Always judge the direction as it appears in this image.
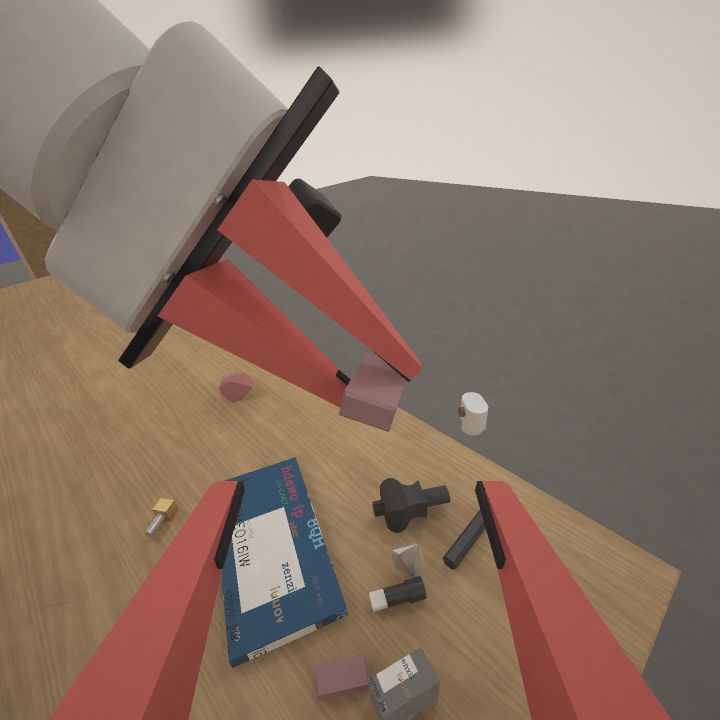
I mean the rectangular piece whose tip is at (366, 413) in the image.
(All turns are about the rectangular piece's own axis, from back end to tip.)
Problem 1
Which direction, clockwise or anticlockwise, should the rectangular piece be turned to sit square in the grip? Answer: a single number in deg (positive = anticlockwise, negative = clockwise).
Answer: -28
